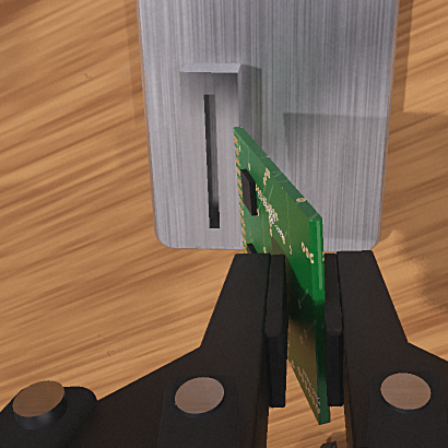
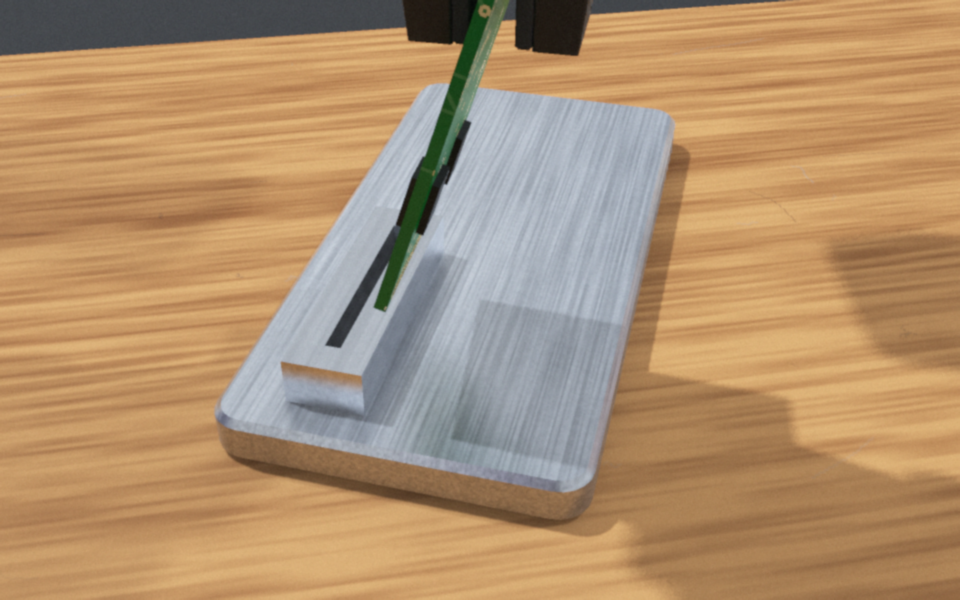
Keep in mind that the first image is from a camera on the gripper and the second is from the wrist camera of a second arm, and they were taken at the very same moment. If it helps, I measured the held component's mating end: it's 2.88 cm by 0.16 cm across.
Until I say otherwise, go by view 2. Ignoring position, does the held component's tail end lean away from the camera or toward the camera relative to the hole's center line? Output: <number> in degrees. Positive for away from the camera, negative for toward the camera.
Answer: 0
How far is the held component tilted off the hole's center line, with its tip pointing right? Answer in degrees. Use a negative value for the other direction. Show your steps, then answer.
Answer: Tip at x=406, y=253
30 mm back along its center line: x=477, y=51
If it were straight, that would be at x=397, y=42
The difference has a component of 80.0 px right
At about 8.53 px/mm, that's 80.0 / 8.53 = 9.4 mm
Its tail end leans asin(9.4 / 30) = 18° that way, so its tip points left
Answer: -18
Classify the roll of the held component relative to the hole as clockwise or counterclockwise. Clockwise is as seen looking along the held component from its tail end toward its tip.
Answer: counterclockwise
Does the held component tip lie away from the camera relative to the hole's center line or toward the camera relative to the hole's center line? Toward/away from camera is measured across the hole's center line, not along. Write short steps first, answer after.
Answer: View 2: tip at x=406, y=253, hole at x=369, y=282
View 1: tip at x=243, y=199, hole at x=212, y=164
Let g be the gap along the axis, d the offset away from view 2's camera, and s the offset to the right in view 2
s ≈ 5.3 mm
In view 2 it looks 3.4 mm out along the axis: 0.8 g + 0.6 d - 0.01 s = 3.4
In view 1 it looks 4.5 mm out along the axis: 0.42 g - 0.7 d - 0.57 s = 4.5
Solving: g = 8.5 mm, d = -5.6 mm
Answer: toward
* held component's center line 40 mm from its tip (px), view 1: x=305, y=301
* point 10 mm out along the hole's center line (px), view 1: x=205, y=185
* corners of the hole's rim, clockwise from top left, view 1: x=203, y=94, x=215, y=94, x=219, y=228, x=209, y=228
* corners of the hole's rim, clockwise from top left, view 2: x=393, y=225, x=407, y=227, x=340, y=348, x=324, y=345
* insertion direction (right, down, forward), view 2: [-0.01, 0.79, 0.61]
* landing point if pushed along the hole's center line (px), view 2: x=408, y=303
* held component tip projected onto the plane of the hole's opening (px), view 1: x=246, y=180
